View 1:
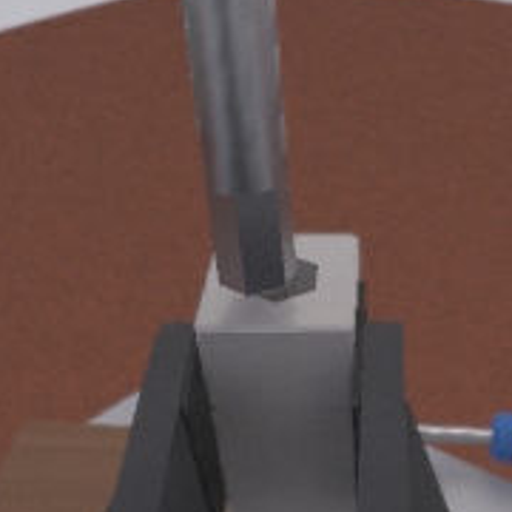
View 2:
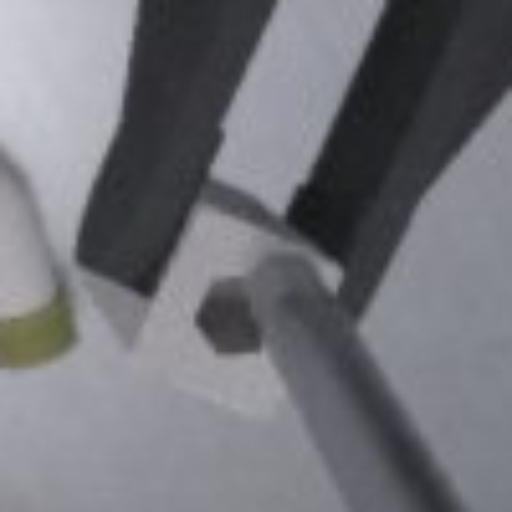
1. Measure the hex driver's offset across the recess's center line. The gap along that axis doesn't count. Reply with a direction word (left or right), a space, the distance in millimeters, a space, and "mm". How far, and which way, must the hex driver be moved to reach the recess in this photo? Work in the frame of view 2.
left 3.2 mm

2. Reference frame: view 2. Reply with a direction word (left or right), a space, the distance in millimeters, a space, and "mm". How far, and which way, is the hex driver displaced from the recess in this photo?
right 3.2 mm

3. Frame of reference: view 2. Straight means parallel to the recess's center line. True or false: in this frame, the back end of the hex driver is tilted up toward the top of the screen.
False

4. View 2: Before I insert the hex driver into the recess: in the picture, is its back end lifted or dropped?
Dropped

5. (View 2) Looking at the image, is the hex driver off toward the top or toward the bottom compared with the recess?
It's off toward the top of the image.

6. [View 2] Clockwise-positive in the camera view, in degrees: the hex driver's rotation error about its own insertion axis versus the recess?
9.7°

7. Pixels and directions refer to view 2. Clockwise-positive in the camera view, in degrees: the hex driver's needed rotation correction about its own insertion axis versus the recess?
-9.7°

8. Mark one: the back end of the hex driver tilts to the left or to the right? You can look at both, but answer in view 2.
left
